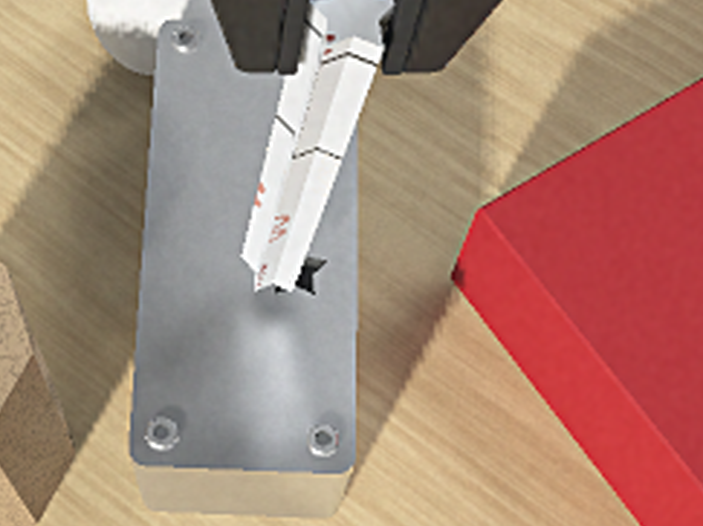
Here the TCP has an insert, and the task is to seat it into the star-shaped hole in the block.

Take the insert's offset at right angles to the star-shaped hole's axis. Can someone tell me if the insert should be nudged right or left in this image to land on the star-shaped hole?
It should be nudged right.
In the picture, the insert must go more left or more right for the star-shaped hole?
More right
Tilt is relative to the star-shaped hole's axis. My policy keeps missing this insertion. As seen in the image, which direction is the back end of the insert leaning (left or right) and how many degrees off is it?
Right, 5 degrees
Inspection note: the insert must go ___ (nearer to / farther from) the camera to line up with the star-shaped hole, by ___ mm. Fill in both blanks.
Farther from, 4.0 mm
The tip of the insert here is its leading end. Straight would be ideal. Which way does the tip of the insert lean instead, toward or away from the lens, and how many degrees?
Away from the lens, 3°
